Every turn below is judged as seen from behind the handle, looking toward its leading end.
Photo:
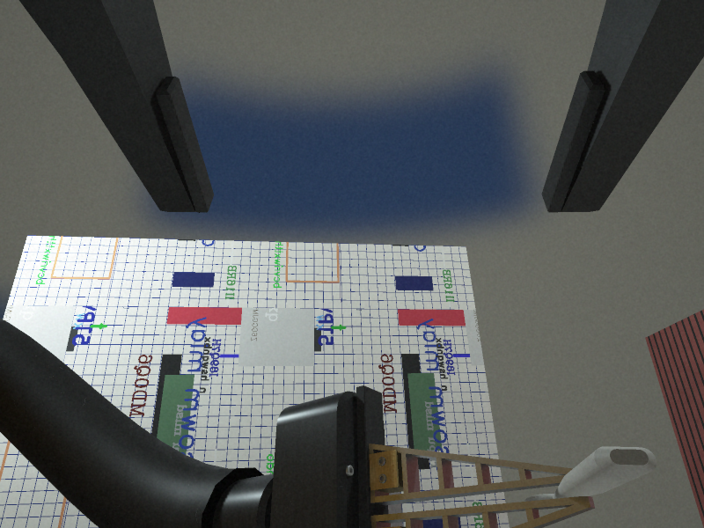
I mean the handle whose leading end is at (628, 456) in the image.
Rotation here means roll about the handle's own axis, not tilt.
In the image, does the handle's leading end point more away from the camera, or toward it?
toward

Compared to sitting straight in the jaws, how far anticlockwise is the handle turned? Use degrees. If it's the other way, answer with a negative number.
+5
